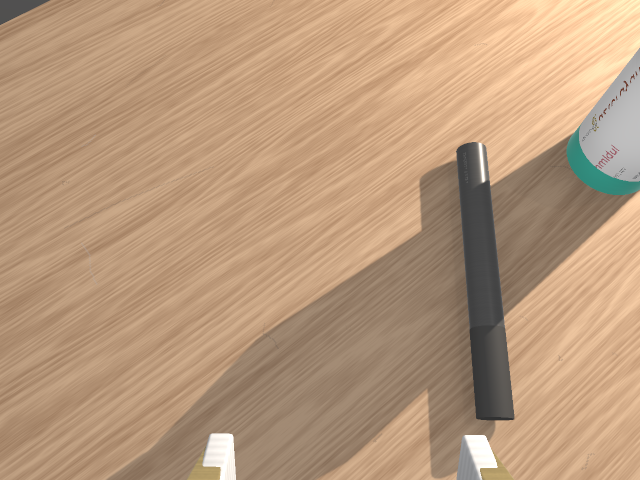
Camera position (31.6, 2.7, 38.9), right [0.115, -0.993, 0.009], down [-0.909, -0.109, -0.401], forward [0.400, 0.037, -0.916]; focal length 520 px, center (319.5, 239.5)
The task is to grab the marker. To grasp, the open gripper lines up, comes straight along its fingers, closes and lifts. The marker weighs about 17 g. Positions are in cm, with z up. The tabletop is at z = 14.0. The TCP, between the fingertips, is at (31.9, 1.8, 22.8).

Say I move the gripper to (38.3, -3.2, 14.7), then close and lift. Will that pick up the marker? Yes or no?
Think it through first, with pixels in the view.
Open fingertips: (386, 329) and (521, 330)
Their height above the table: 0.7 cm
Way in: clear.
The fingers overlap it by 2.0 cm from their tips.
Width at the pads: 1.8 cm
Once gripped, the pads press on it head-on.
Weight: about 17 g
Center of mass: (481, 270)
The pads can hold that.
Answer: Yes

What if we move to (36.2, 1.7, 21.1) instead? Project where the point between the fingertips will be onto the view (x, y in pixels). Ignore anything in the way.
(358, 327)

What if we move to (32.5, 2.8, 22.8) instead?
(314, 431)

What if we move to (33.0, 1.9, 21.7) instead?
(345, 419)
